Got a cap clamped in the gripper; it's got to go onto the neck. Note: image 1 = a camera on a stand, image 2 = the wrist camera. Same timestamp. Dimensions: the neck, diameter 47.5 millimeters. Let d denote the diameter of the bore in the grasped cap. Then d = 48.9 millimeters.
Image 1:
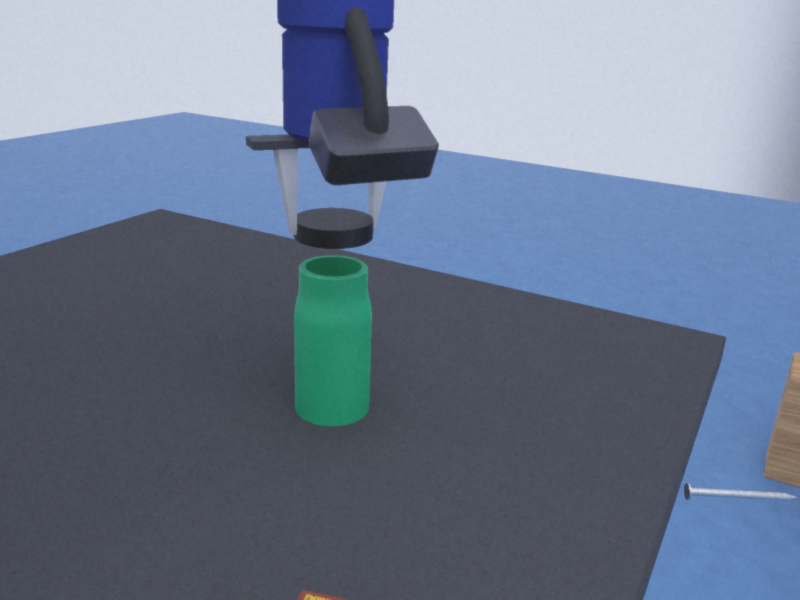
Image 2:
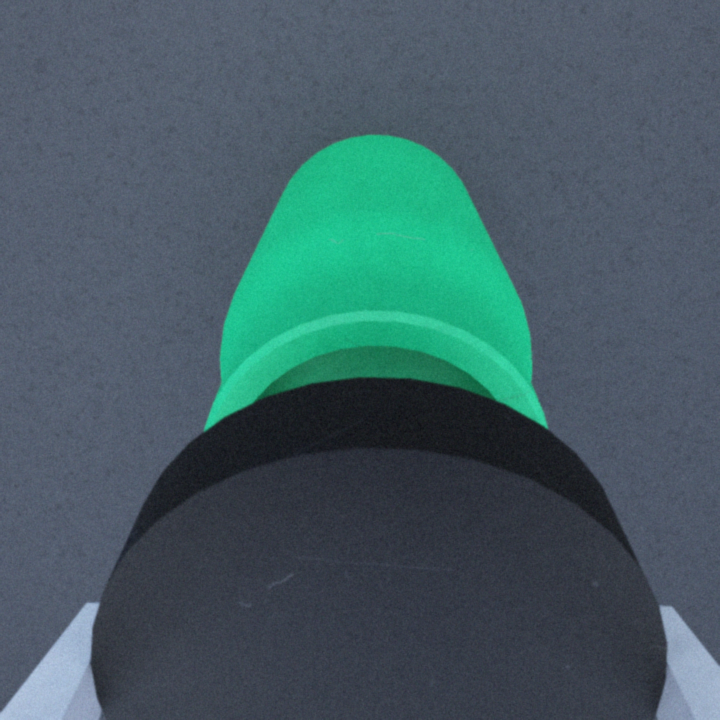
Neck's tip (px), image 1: (333, 266)
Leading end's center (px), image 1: (333, 236)
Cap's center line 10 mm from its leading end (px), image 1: (333, 222)
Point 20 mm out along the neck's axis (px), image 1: (333, 238)
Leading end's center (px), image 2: (376, 593)
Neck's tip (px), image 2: (375, 476)
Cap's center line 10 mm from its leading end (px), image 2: (376, 667)
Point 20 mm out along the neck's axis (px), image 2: (376, 580)
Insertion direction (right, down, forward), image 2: [0.02, -0.43, 0.90]
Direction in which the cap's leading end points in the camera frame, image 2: [0.02, -0.44, 0.90]
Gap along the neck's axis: 21.3 mm
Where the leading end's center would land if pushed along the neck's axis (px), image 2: (375, 480)
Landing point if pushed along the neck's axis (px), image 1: (333, 265)
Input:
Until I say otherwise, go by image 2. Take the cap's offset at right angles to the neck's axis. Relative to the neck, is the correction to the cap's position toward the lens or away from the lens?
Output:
Toward the lens
